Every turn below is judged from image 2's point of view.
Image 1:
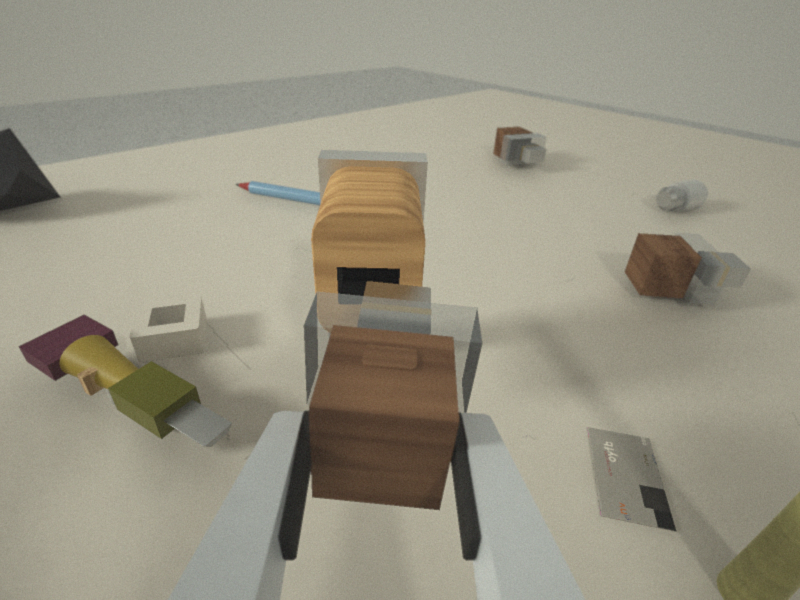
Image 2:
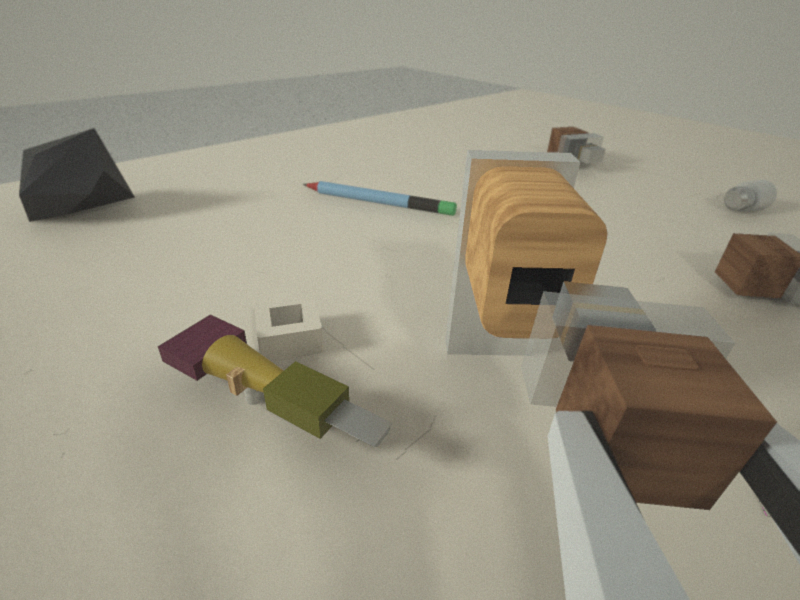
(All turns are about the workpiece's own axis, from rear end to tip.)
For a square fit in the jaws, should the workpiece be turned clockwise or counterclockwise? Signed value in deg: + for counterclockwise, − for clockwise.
2.8
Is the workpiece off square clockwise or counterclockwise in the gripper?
Clockwise
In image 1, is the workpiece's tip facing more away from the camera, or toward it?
Away
